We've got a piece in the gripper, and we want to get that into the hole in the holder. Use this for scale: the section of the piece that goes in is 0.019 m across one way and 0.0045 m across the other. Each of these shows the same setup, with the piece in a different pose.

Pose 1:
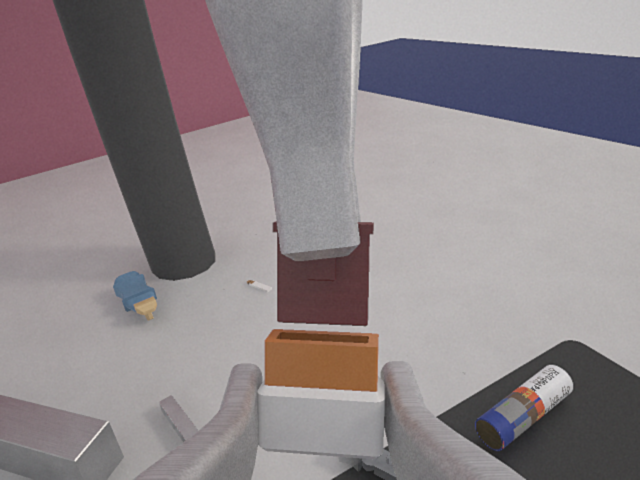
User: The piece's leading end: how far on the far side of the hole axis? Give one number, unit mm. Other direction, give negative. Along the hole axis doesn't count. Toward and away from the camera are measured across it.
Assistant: 0
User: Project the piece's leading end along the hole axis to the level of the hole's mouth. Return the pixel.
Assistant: (322,337)
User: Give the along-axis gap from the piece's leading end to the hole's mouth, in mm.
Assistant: 3 mm

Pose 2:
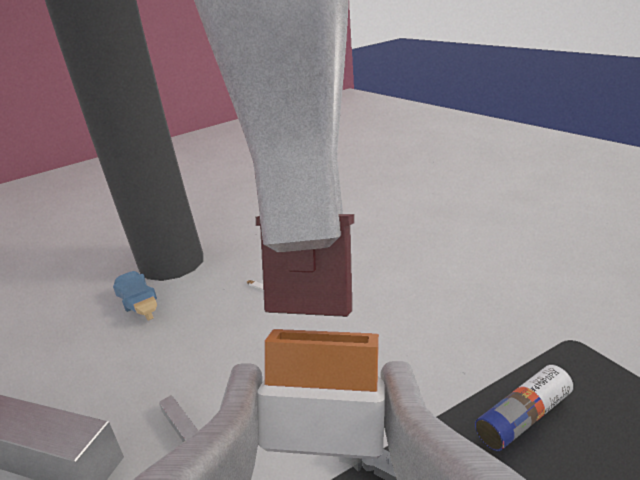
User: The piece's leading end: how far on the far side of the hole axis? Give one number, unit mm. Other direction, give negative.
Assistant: 3
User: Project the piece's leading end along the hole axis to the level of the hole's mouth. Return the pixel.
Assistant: (308,333)
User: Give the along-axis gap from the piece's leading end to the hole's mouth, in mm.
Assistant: 5 mm
